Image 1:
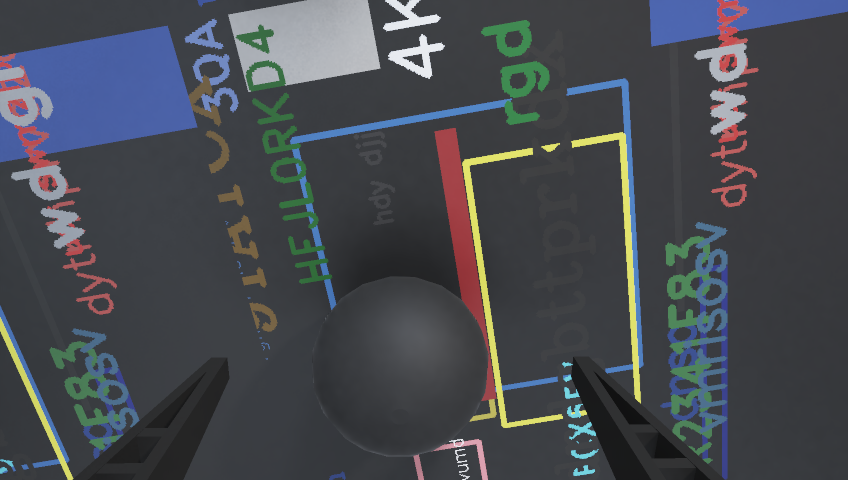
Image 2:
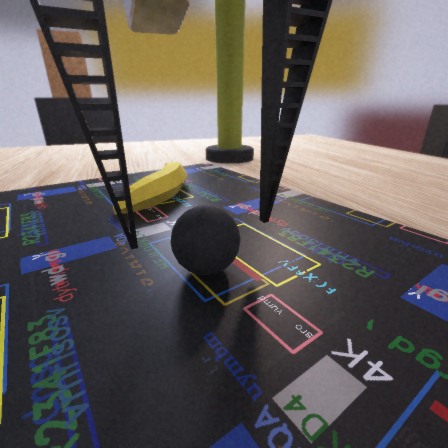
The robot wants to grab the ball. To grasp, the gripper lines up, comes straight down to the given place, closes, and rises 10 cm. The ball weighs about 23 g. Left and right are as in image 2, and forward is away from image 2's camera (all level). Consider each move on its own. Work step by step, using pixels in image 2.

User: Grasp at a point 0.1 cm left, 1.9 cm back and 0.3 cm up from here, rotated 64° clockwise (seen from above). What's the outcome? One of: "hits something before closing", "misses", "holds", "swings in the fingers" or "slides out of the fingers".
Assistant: Open fingertips: (154, 223) and (264, 268)
Their height above the table: 2.8 cm
Way in: clear.
The fingers overlap it by 1.0 cm from their tips.
They meet a corner or a slope.
That's too steep for friction to hold.
Answer: slides out of the fingers

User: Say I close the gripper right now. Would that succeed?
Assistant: Open fingertips: (137, 245) and (261, 221)
Their height above the table: 2.5 cm
Way in: clear.
The fingers overlap it by 1.7 cm from their tips.
Width at the pads: 4.0 cm
Once gripped, the pads press on it about 10° from head-on.
Weight: about 23 g
Center of mass: (205, 240), 0.2 cm horizontally from the middle of where it's gripped
The pads can hold that.
Answer: Yes.

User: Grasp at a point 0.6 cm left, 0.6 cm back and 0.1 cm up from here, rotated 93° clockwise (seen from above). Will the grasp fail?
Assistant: Open fingertips: (179, 212) and (217, 272)
Their height above the table: 2.6 cm
Way in: clear.
The fingers overlap it by 1.6 cm from their tips.
Width at the pads: 3.8 cm
Once gripped, the pads press on it about 20° from head-on.
Weight: about 23 g
Center of mass: (205, 240), 0.7 cm horizontally from the middle of where it's gripped
The pads can hold that.
Answer: No.

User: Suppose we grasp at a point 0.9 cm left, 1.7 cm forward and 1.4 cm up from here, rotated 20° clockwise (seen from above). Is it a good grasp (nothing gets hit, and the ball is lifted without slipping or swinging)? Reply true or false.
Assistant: Open fingertips: (129, 203) and (254, 199)
Their height above the table: 3.9 cm
Way in: clear.
Between the pads: nothing. They close 0.6 cm short of it.
Answer: false

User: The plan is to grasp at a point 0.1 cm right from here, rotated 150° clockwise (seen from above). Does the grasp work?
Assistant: Open fingertips: (156, 261) and (241, 212)
Their height above the table: 2.5 cm
Way in: clear.
The fingers overlap it by 1.7 cm from their tips.
Width at the pads: 4.0 cm
Once gripped, the pads press on it about 10° from head-on.
Weight: about 23 g
Center of mass: (205, 240), 0.1 cm horizontally from the middle of where it's gripped
The pads can hold that.
Answer: Yes

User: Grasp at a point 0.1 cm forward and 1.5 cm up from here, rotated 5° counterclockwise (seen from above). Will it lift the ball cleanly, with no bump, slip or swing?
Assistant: Open fingertips: (135, 223) and (259, 198)
Their height above the table: 4.0 cm
Way in: clear.
The fingers overlap it by 0.2 cm from their tips.
They meet a corner or a slope.
That's too steep for friction to hold.
Answer: No
